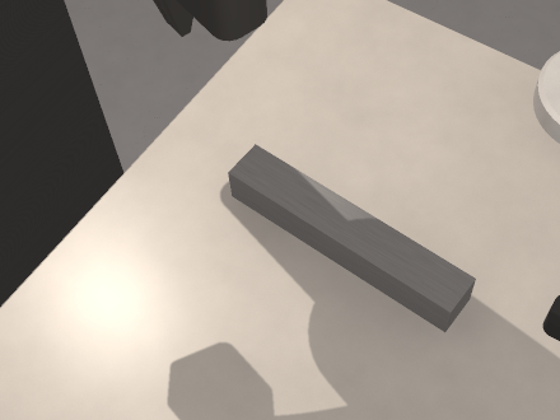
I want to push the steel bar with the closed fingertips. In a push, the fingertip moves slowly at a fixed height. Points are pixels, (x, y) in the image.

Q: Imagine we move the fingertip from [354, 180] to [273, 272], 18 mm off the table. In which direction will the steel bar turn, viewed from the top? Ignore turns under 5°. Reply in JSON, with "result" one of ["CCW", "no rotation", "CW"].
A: {"result": "CCW"}
